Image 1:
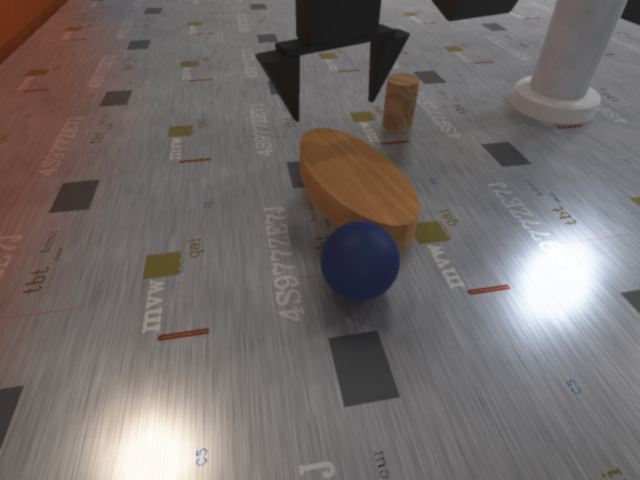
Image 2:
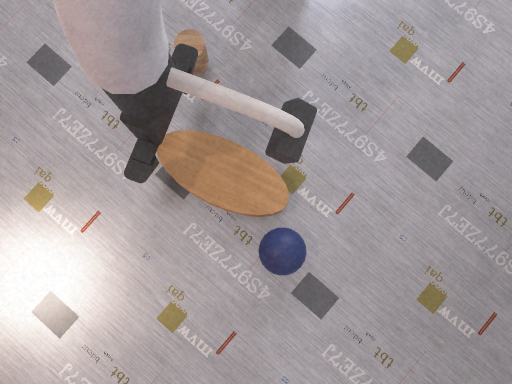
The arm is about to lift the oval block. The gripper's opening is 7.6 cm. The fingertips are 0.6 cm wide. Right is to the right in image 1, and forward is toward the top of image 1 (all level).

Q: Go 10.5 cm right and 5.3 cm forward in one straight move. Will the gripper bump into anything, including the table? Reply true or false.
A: true
